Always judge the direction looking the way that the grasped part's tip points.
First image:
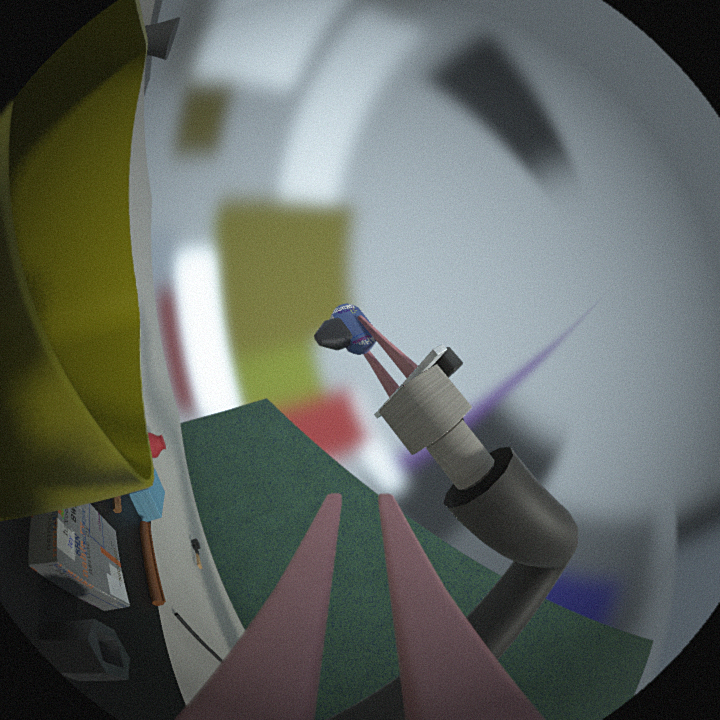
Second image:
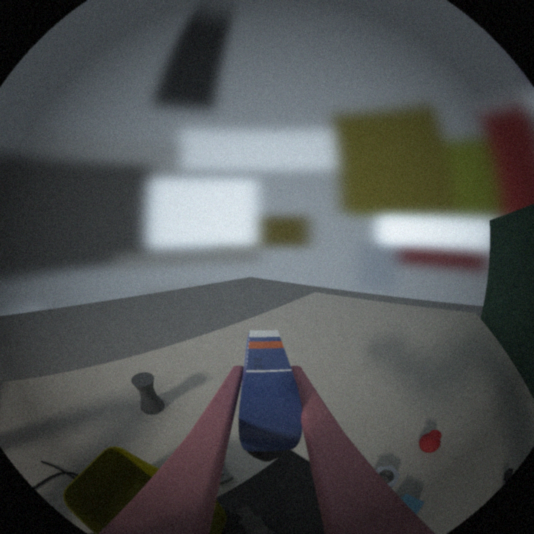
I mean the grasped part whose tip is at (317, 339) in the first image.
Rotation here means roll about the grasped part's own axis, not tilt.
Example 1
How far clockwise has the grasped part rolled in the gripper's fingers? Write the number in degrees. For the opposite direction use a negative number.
-3
